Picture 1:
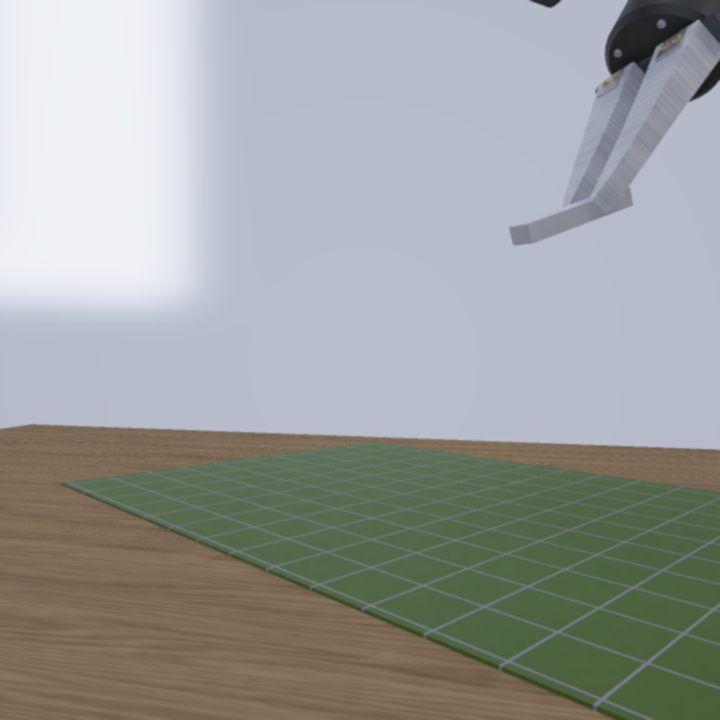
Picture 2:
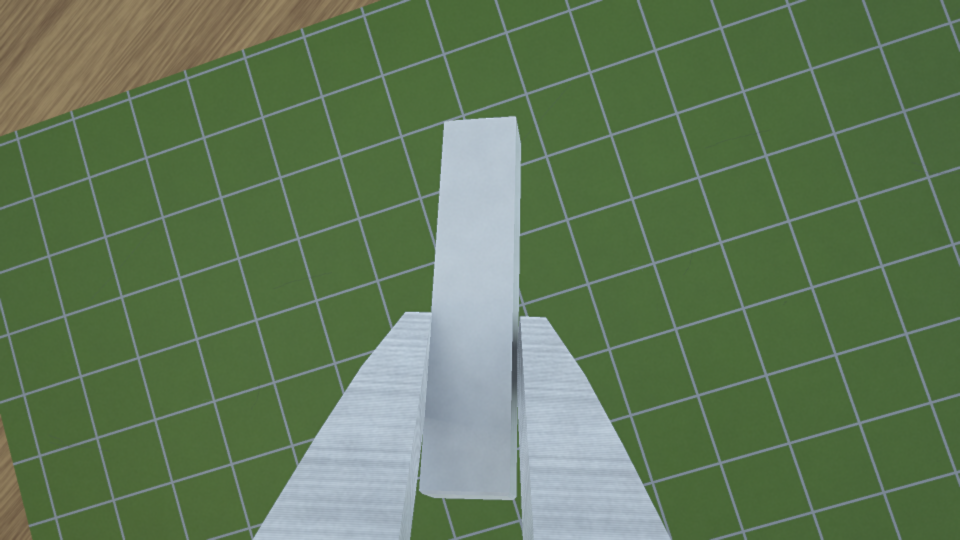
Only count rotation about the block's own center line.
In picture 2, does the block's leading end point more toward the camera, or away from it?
Away
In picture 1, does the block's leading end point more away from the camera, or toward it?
Toward
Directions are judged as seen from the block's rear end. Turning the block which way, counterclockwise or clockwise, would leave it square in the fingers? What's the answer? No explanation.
Clockwise
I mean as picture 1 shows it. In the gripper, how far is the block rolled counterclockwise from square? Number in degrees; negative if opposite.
-10.1
